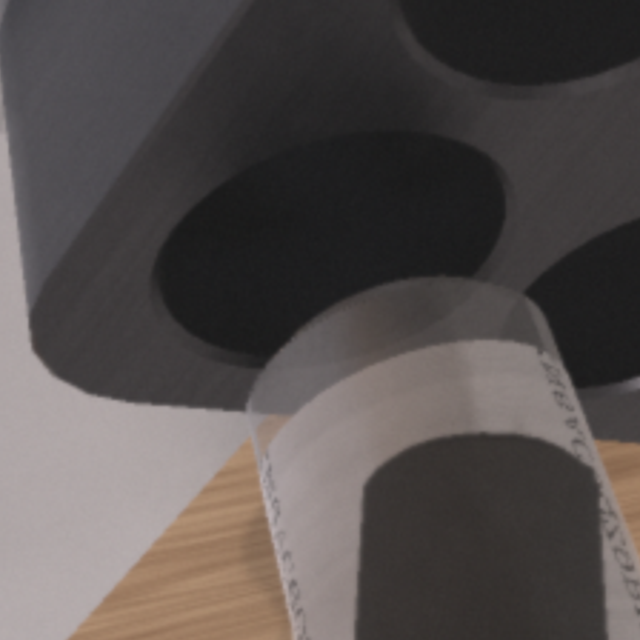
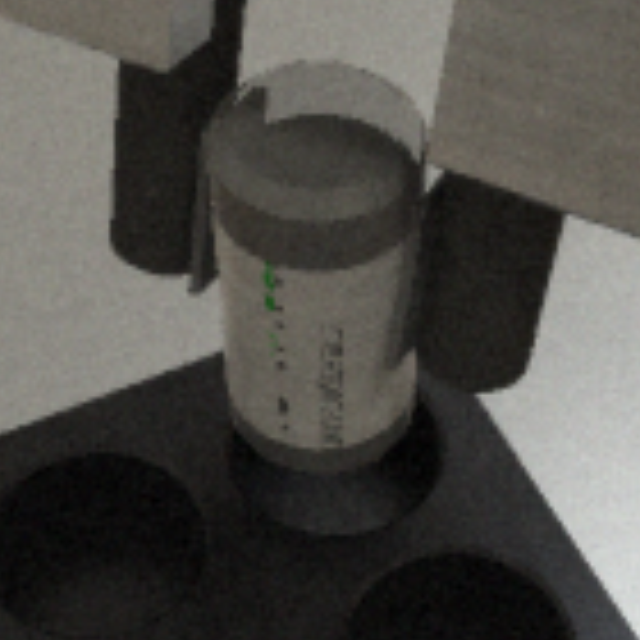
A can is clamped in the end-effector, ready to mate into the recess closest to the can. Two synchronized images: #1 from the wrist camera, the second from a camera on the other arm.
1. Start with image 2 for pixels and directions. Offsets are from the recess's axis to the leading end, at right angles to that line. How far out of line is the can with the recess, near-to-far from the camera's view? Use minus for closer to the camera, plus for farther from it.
-1.0 mm
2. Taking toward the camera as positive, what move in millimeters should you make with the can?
-1.0 mm
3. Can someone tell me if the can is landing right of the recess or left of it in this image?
It's landing left of it.
